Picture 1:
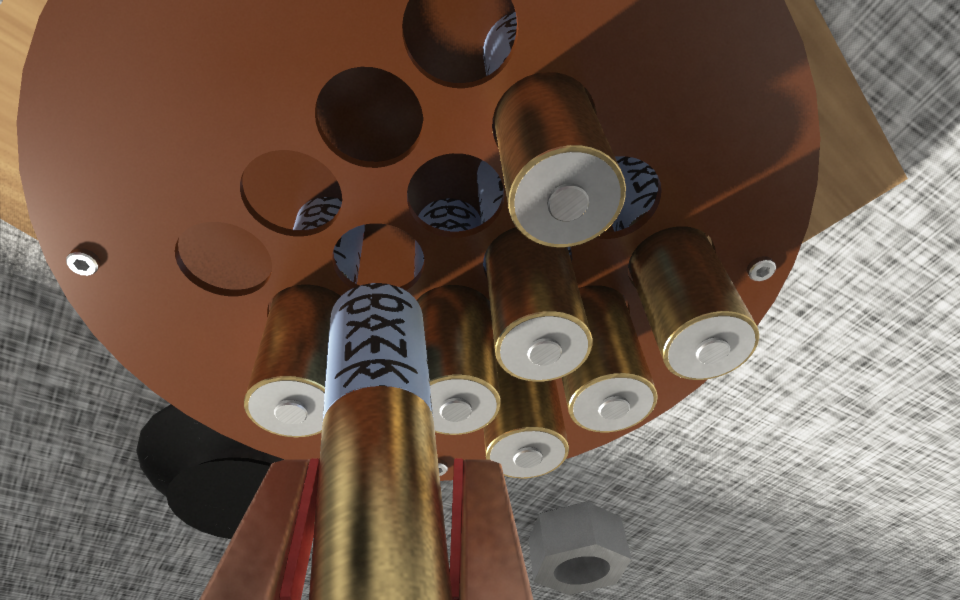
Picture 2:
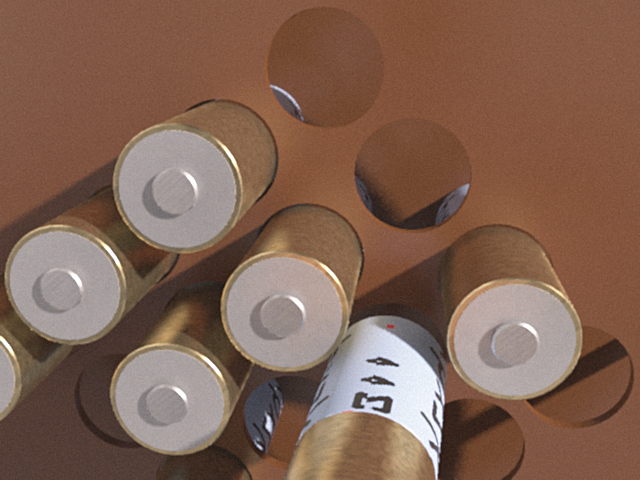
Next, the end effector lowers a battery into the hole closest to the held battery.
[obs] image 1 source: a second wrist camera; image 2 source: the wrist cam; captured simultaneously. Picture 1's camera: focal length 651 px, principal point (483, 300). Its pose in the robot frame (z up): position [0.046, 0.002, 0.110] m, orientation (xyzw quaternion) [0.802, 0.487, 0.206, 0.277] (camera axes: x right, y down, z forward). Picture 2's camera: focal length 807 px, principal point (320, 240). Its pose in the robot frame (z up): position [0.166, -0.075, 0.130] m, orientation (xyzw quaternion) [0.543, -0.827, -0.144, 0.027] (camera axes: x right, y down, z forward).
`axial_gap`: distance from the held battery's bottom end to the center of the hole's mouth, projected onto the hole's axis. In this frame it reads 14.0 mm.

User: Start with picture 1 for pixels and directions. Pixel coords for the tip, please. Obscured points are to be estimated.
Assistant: (377, 319)
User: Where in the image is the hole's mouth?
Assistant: (378, 261)
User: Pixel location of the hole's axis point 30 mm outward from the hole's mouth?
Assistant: (368, 362)
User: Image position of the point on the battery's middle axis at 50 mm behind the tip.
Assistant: (380, 537)
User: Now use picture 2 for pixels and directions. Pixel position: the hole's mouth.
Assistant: (390, 354)
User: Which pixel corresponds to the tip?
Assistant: (388, 367)
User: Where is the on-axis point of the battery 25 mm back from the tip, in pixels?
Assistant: (367, 457)
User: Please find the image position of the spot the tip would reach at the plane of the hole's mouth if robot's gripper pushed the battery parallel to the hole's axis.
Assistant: (391, 334)
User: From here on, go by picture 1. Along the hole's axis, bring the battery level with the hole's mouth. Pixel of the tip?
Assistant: (381, 276)
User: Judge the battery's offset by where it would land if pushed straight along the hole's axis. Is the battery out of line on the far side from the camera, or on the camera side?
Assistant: On the far side from the camera, 3.9 mm.
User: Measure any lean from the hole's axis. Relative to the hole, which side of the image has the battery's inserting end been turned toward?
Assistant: Left
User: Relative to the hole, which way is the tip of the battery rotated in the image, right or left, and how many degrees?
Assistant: Left, 4 degrees
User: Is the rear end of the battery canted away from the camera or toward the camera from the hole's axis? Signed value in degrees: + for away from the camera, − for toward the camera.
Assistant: -4
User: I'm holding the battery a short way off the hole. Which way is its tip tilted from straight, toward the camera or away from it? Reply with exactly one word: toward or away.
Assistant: away
